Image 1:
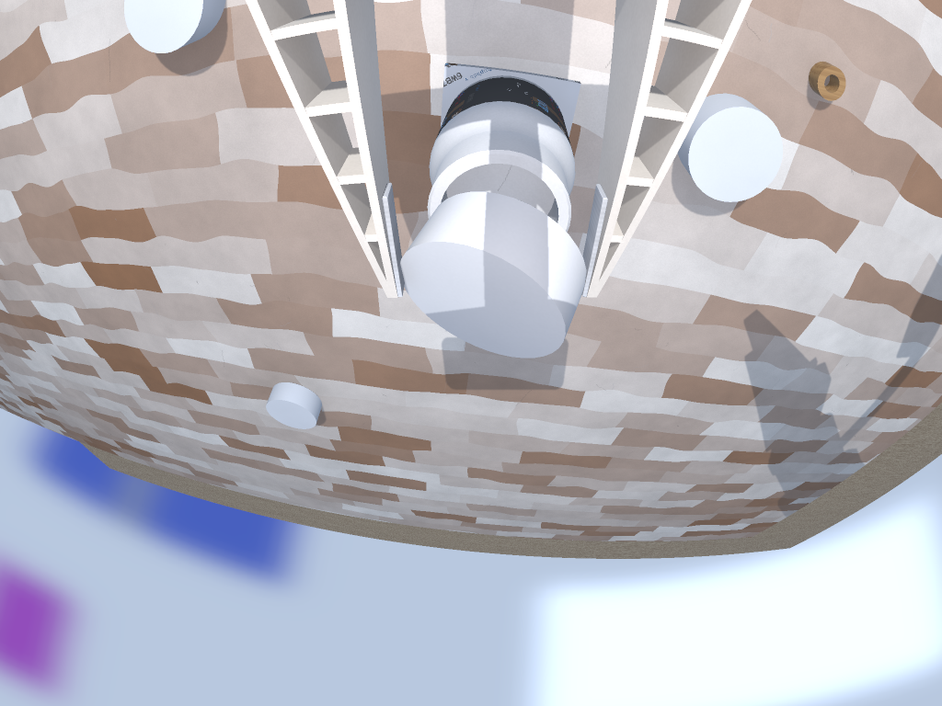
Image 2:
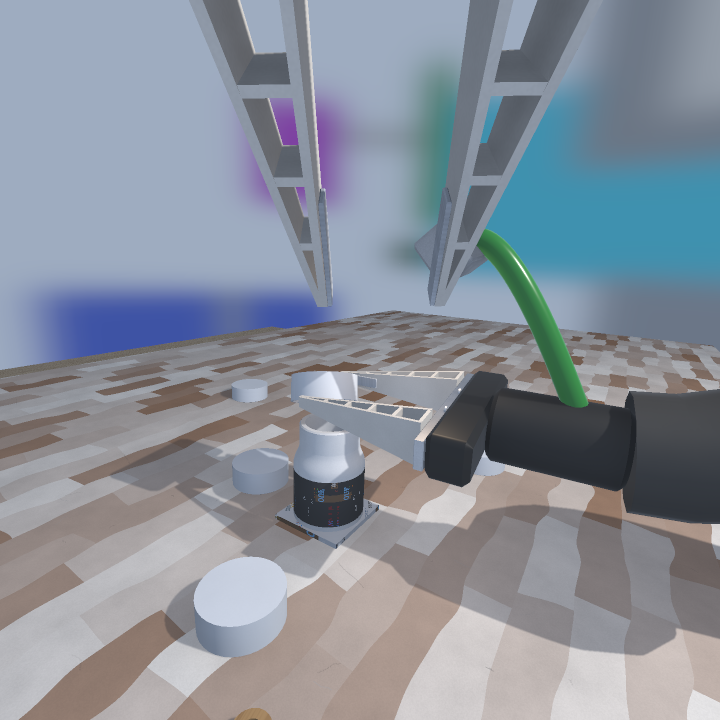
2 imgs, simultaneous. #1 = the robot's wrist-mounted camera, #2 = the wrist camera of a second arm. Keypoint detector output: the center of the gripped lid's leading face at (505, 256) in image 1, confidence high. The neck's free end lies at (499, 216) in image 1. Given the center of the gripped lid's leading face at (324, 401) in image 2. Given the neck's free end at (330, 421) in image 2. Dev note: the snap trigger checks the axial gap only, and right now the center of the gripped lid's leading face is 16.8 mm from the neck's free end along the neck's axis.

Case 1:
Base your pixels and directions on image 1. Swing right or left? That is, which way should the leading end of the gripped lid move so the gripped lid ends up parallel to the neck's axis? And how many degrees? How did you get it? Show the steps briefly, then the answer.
Leading end at (505, 256)
20 mm back along its center line: (479, 305)
If it were straight, that would be at (503, 300)
The difference has a component of 24.0 px left
At about 3.53 px/mm, that's 24.0 / 3.53 = 6.8 mm
Its tail end leans asin(6.8 / 20) = 20° that way, so its leading end points right
So: Left, 20°
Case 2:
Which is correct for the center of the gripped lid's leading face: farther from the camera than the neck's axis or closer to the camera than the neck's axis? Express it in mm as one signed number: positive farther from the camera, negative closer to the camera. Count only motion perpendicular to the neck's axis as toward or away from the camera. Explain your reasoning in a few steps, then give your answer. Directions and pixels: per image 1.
Image 1: leading end at (505, 256), neck at (499, 216)
Image 2: leading end at (324, 401), neck at (330, 421)
Let g be the gap along the axis, d the offset away from image 1's camera, and s the offset to the right in image 1
s ≈ 2.9 mm
In image 1 it looks 12.4 mm out along the axis: 0.54 g + 0.84 d - 0.02 s = 12.4
In image 2 it looks 15.4 mm out along the axis: 0.92 g + 0.2 d - 0.32 s = 15.4
Solving: g = 16.9 mm, d = 4.0 mm
So: 4.0
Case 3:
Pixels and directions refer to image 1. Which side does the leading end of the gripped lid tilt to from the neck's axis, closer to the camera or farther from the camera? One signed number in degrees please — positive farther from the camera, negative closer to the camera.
-14
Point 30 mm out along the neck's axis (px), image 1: (494, 273)
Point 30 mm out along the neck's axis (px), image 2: (331, 385)
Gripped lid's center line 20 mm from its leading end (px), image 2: (324, 376)
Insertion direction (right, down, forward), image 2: [-0.04, 0.97, 0.24]
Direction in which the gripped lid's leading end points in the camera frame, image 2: [0.00, 0.98, -0.17]
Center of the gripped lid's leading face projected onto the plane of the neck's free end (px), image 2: (324, 421)
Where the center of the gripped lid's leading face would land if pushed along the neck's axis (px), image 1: (506, 227)
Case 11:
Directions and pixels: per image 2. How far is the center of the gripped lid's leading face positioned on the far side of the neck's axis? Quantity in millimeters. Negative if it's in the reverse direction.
-0.3
